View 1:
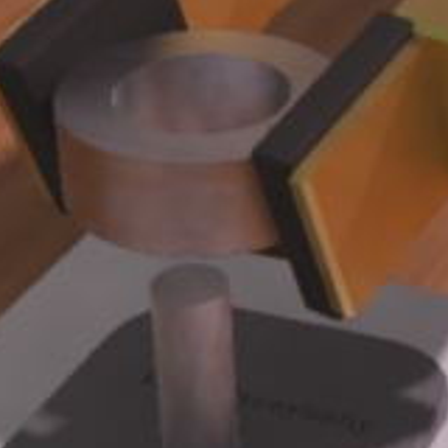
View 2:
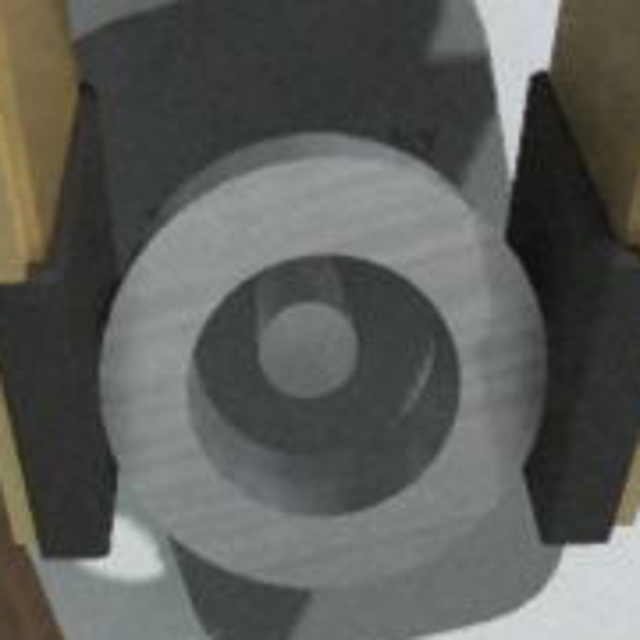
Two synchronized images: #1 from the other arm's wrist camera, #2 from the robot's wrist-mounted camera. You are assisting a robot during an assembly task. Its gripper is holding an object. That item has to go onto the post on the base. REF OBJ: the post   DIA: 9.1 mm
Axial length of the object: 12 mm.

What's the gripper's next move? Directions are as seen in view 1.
It's lined up and straight, so push it straight on.
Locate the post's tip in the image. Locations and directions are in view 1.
(189, 284)
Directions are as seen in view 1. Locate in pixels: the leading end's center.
(208, 184)
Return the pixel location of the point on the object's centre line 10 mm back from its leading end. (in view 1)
(203, 108)
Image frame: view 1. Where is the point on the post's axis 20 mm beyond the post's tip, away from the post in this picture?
(179, 135)
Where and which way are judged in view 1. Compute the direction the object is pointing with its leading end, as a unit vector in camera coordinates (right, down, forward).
[-0.07, 0.87, 0.48]
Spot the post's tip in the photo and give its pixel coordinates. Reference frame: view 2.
(308, 351)
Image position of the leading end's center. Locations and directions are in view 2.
(314, 343)
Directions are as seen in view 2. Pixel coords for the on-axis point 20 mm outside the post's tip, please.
(321, 430)
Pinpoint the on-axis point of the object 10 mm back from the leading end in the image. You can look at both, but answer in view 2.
(321, 383)
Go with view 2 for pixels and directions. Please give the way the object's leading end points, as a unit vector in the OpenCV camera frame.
[-0.02, -0.47, 0.88]
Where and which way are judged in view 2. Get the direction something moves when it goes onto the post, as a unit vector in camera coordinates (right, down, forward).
[-0.02, -0.47, 0.88]
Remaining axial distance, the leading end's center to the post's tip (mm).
12 mm
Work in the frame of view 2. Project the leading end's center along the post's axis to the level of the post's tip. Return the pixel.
(307, 304)
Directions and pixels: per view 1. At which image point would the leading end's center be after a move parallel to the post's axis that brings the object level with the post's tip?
(213, 267)
